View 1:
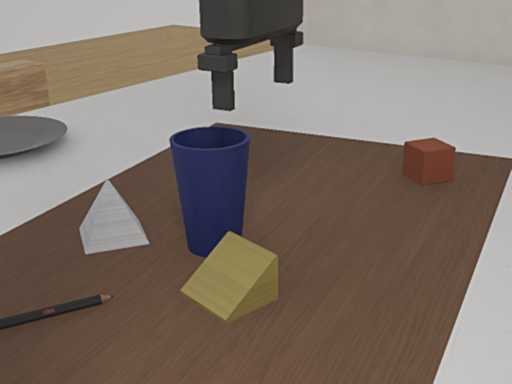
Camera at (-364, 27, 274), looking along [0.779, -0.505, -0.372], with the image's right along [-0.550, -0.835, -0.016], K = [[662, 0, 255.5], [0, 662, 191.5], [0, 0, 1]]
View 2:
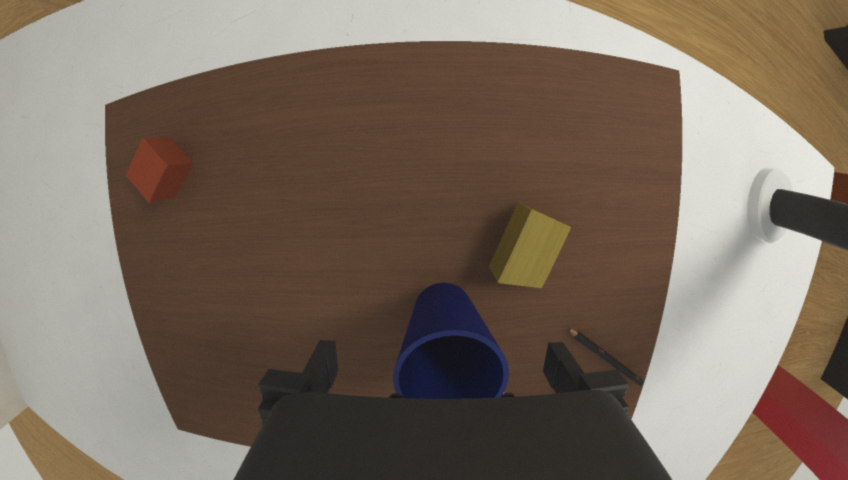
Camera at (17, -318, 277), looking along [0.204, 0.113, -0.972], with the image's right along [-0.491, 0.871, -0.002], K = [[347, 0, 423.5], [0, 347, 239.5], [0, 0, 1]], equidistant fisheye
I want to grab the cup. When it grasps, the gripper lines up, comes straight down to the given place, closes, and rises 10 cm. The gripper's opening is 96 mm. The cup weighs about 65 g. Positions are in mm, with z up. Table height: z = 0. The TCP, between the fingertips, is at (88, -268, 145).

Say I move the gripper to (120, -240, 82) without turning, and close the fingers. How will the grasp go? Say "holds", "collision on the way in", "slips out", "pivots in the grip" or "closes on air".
holds
